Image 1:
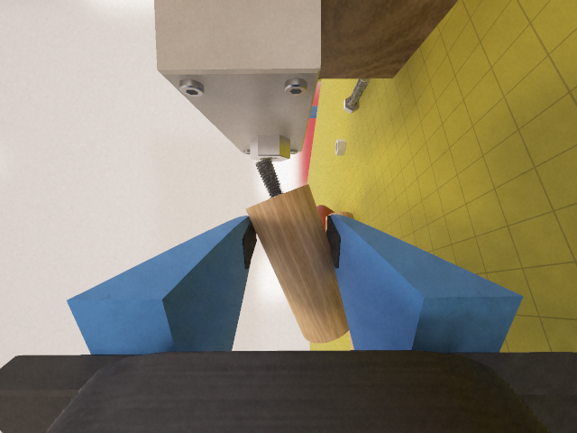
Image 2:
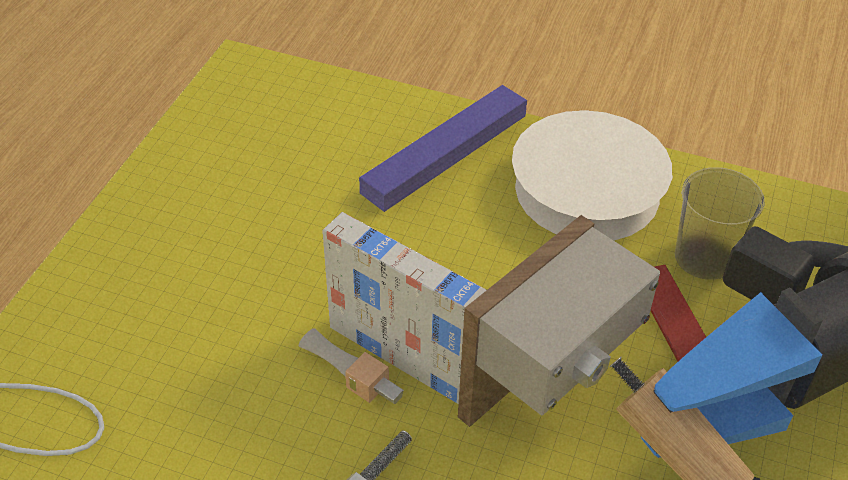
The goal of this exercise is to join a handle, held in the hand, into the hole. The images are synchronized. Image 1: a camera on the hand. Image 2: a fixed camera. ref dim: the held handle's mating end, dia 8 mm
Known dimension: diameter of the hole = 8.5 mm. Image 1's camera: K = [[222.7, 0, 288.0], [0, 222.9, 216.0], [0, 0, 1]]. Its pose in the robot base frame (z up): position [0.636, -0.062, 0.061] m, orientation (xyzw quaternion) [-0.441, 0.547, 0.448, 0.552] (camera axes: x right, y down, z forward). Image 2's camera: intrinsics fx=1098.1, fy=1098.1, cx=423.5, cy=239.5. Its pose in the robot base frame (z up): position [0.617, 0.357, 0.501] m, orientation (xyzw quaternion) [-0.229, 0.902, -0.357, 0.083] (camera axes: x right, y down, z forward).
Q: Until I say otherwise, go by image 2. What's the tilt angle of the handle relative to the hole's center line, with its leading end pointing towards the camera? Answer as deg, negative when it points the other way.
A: 18

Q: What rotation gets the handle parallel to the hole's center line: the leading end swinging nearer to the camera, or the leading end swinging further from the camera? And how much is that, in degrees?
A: 18° further

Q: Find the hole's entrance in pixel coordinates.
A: (598, 372)

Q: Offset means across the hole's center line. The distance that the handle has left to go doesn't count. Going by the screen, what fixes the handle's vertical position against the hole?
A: Bring it lower

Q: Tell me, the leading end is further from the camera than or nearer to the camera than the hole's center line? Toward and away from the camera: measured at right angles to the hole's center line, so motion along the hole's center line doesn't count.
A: further

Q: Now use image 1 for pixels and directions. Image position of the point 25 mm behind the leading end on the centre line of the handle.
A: (283, 212)

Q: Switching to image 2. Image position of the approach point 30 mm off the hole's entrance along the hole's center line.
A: (649, 409)

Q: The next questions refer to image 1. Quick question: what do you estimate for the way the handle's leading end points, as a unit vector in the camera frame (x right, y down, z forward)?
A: [-0.37, -0.93, -0.08]

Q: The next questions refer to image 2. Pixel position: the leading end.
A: (615, 361)

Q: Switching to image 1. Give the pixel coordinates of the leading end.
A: (262, 160)

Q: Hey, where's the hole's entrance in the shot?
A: (270, 159)

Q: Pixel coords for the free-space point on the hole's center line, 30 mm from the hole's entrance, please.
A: (270, 220)

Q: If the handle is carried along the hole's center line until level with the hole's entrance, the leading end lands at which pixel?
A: (262, 155)

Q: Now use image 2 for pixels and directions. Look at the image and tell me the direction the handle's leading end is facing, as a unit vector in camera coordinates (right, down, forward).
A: [-0.65, -0.74, 0.18]

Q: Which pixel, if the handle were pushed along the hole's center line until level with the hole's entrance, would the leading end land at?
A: (611, 358)

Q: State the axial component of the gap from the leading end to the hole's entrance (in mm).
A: 2.3

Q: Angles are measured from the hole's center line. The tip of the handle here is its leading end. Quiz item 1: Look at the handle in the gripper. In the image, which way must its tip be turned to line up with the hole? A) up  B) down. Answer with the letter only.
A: B

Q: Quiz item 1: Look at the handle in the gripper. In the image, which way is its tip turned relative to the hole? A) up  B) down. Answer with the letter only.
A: A
